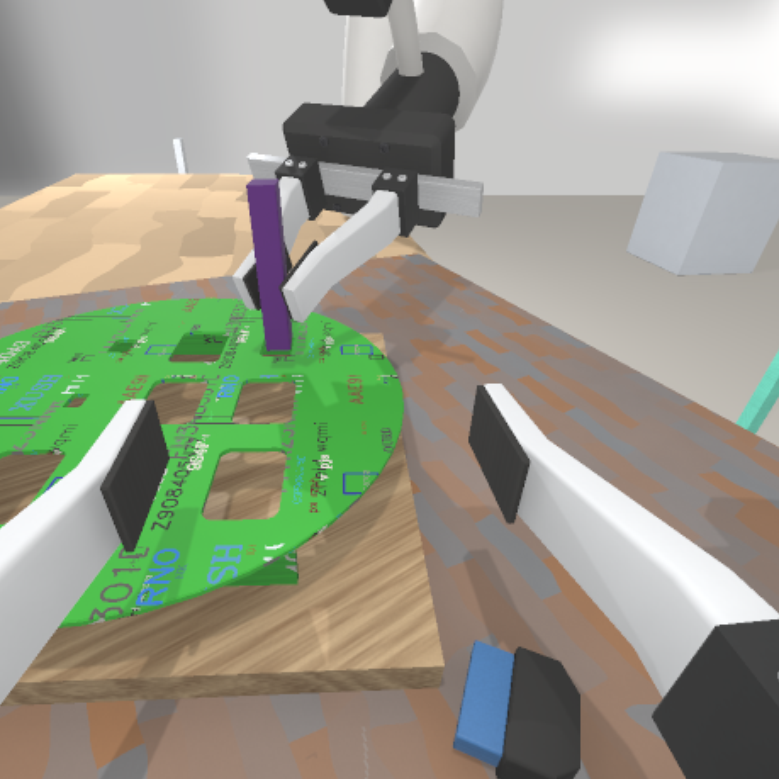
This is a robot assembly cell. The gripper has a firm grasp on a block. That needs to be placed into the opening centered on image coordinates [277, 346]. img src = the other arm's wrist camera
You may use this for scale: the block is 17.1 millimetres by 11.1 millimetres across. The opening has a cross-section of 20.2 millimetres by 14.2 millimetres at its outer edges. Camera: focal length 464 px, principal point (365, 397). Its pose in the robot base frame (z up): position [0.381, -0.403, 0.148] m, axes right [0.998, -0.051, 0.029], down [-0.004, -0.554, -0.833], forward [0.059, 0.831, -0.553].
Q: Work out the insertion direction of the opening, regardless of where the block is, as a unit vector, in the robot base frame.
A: [0.00, 0.00, -1.00]
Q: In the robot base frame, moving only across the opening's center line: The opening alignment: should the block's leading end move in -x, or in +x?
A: -x
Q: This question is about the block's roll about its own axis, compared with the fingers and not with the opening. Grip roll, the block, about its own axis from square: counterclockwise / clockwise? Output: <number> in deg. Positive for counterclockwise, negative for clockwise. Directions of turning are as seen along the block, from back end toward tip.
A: 30
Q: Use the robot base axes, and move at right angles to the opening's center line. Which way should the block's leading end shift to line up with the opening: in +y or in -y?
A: +y
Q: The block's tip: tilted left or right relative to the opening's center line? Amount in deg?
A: right, 1 deg
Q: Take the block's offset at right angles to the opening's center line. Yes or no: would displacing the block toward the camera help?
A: No
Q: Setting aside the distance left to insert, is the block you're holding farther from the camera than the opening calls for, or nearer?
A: Nearer
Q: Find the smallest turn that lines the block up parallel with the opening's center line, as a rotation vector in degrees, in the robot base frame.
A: [2, 1, 0]
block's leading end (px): (279, 342)
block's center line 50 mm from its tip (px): (268, 233)
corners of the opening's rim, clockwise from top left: (266, 337), (293, 337), (290, 355), (261, 355)
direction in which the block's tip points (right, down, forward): [0.00, 0.85, 0.53]
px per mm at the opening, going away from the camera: 0.9
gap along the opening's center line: 10 mm
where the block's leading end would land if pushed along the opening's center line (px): (281, 362)
